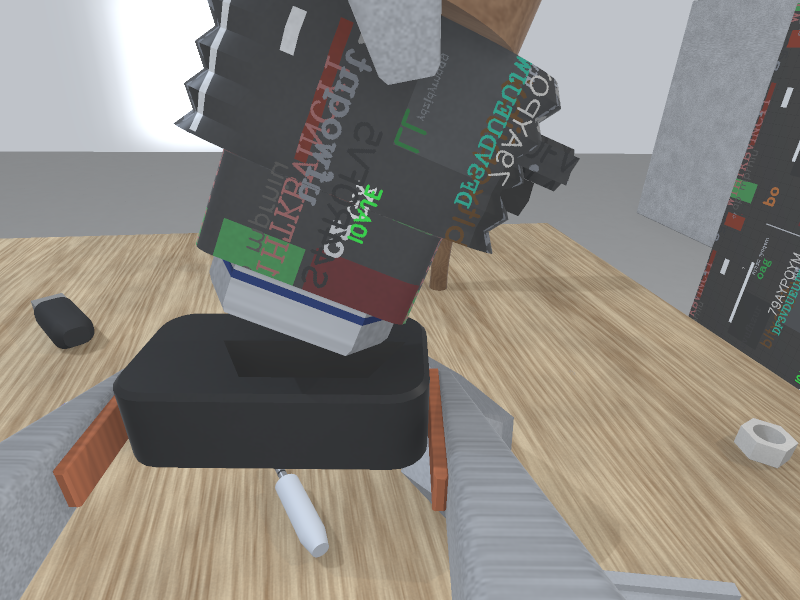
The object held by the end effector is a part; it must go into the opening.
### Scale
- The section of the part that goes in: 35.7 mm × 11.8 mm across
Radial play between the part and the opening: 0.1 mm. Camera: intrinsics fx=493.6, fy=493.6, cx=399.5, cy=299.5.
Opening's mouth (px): (309, 358)
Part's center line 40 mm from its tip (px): (373, 101)
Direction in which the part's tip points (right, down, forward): [-0.38, 0.88, 0.27]
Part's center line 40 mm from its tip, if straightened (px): (265, 79)
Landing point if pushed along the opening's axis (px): (296, 357)
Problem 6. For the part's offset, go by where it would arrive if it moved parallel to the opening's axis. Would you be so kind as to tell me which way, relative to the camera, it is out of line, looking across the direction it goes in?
Away from the camera
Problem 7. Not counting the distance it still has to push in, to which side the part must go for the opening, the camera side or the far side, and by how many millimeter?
To the camera side, 1 mm.
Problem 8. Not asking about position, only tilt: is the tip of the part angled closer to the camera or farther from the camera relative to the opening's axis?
Closer
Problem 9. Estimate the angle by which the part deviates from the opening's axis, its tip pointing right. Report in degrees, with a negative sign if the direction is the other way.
-24
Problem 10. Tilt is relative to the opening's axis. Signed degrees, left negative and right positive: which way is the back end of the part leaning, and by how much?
+24°
